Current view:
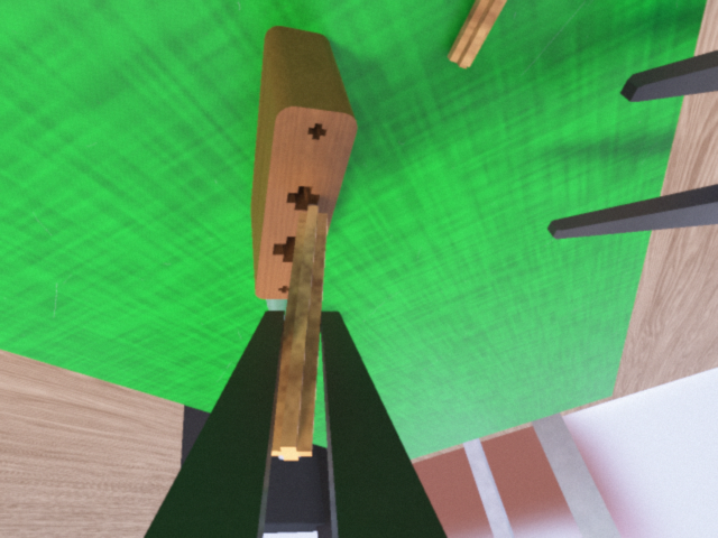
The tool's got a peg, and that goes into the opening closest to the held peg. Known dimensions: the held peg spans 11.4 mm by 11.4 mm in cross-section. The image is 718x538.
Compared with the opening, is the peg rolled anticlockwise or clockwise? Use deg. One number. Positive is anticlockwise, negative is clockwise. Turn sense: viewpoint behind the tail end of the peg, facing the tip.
12
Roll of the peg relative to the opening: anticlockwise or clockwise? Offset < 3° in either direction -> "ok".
Anticlockwise
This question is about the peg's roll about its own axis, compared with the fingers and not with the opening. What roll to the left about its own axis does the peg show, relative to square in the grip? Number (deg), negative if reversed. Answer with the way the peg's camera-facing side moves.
4
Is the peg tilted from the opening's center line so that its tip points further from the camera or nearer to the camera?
Further
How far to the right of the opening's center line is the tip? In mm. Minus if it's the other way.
2.9
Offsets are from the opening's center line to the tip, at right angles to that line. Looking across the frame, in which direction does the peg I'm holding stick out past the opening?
To the right.
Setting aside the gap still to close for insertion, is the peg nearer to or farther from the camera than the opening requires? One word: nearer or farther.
farther
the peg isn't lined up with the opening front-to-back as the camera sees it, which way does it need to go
forward, toward the camera
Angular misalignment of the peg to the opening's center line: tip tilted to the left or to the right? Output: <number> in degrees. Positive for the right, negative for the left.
11
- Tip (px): [313, 216]
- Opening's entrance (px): [303, 198]
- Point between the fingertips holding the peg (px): [302, 317]
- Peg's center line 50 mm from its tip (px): [303, 320]
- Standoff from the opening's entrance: 7.9 mm
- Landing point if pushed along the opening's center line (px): [311, 203]
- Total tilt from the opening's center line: 11°
